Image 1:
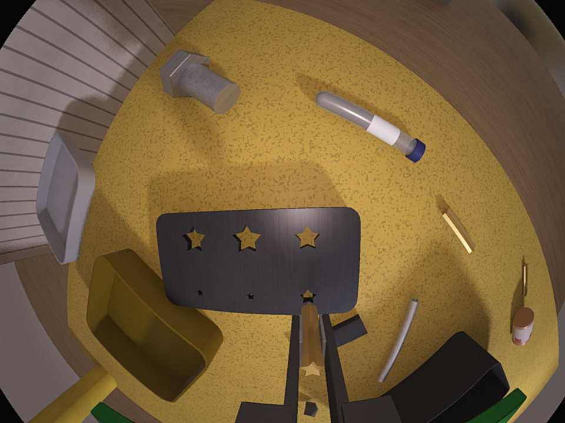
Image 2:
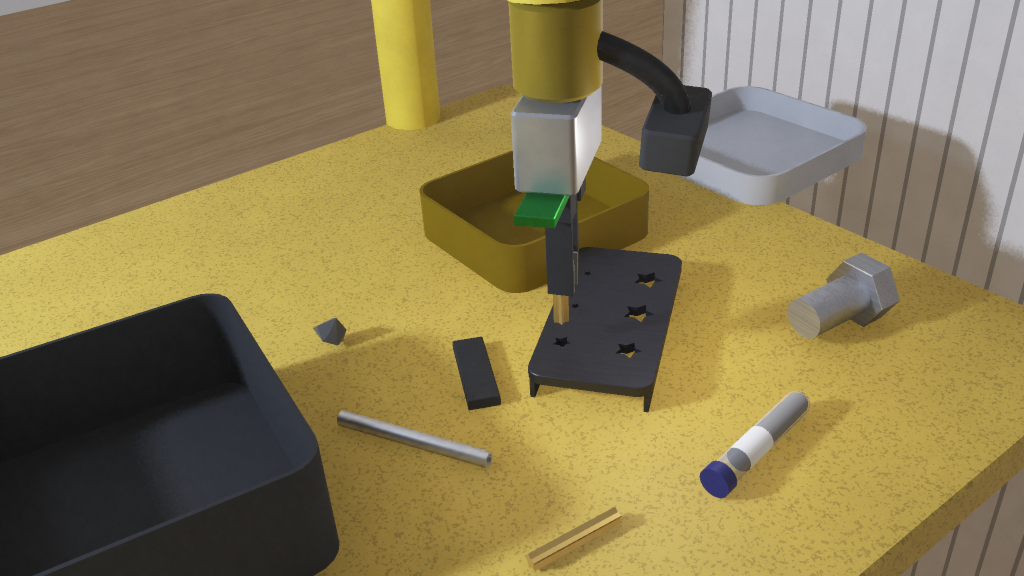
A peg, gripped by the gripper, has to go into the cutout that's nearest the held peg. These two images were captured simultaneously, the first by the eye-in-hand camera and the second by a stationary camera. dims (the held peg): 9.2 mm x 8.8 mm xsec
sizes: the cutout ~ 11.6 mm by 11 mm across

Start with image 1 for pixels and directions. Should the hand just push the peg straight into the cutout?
Yes. It's lined up and straight, so guide it straight in.
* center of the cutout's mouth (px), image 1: (308, 296)
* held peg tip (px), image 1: (308, 307)
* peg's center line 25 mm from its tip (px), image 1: (310, 330)
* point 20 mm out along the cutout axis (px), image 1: (309, 311)
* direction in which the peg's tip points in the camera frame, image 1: [0.07, -0.07, 1.00]
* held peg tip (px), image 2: (561, 320)
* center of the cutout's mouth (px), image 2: (561, 342)
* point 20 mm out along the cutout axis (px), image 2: (560, 315)
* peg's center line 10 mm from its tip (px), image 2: (560, 306)
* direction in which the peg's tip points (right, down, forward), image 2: [0.05, 0.84, 0.55]
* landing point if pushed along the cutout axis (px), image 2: (561, 342)
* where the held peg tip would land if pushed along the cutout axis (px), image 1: (308, 296)

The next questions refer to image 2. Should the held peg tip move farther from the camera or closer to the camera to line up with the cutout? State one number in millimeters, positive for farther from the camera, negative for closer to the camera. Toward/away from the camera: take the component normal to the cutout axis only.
0.0
